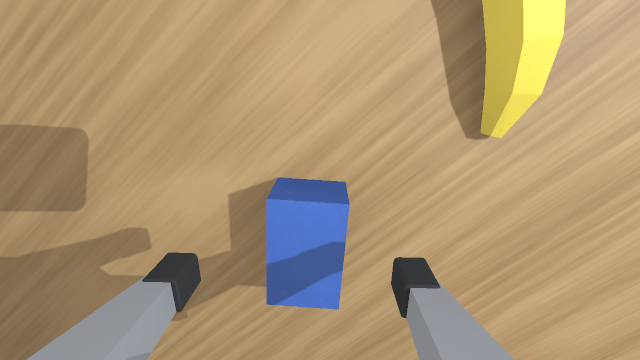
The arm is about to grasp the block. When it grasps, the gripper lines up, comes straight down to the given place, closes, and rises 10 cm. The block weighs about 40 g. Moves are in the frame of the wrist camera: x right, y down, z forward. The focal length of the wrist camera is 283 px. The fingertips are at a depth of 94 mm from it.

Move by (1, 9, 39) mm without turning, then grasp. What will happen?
It's held firmly, and lifts cleanly.
